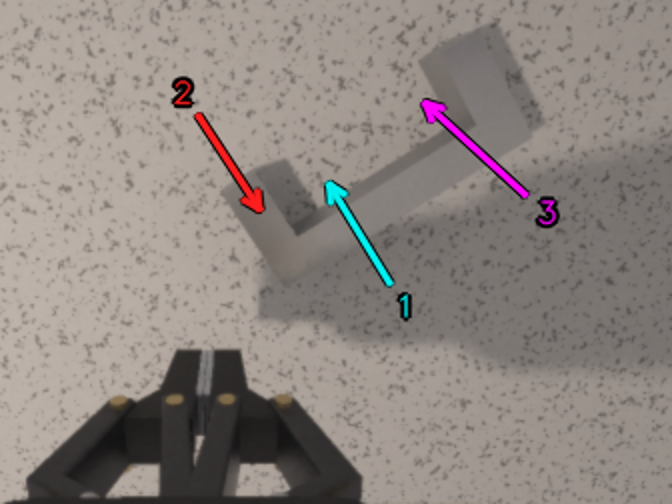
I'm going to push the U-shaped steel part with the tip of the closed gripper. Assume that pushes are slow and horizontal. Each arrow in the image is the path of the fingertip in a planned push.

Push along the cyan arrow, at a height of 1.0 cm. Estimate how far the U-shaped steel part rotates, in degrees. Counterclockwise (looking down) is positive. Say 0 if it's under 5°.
-29

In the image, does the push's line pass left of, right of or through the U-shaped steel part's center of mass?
Left of it

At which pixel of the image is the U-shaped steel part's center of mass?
[375, 178]

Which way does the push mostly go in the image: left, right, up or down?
up
